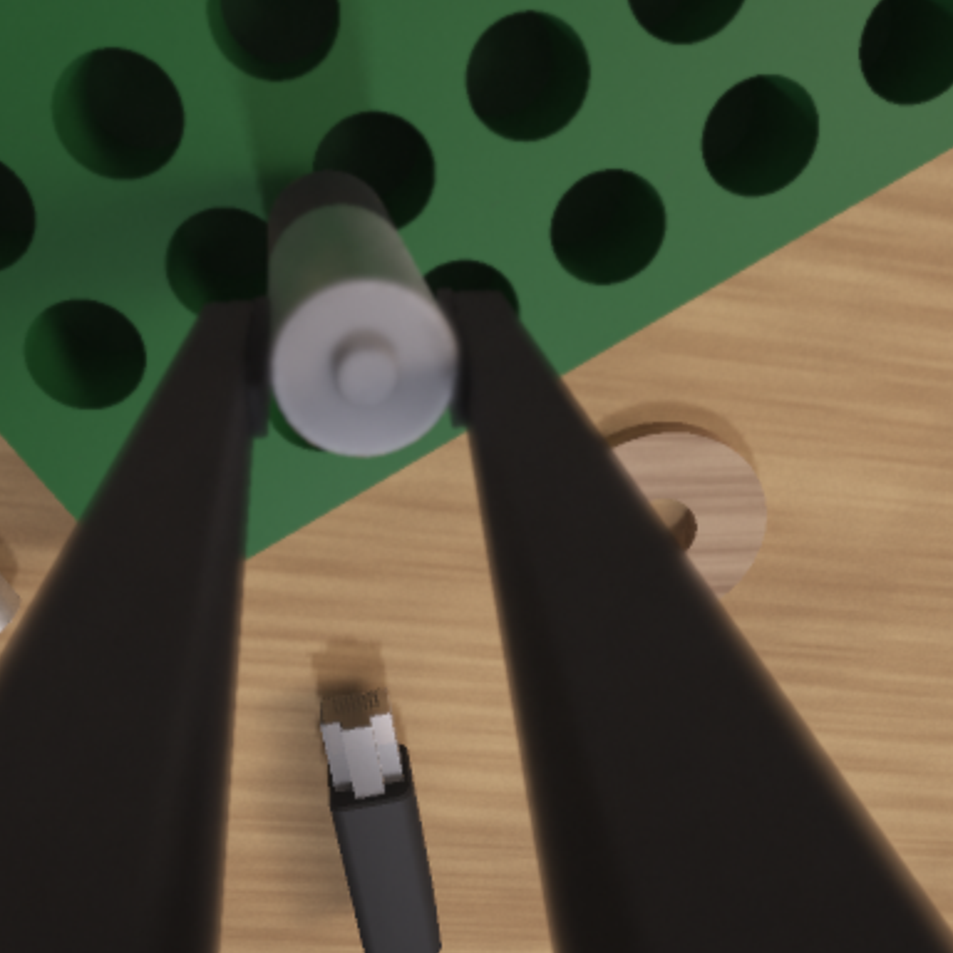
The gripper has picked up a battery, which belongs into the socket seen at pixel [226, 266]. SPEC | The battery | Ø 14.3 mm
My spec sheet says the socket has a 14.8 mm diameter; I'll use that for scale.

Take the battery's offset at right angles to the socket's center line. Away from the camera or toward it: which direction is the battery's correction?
Away from the camera.
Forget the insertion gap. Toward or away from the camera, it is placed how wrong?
Too much toward the camera
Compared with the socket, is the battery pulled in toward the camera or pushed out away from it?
Pulled in
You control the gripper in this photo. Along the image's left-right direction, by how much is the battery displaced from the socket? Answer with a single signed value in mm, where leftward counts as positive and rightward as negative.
-11.6 mm
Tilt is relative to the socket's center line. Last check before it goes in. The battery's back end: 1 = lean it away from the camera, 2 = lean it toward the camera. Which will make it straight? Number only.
1
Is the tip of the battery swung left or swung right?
It's swung left.
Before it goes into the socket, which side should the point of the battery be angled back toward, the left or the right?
It should be angled back toward the right.
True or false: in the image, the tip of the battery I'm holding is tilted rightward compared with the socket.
False
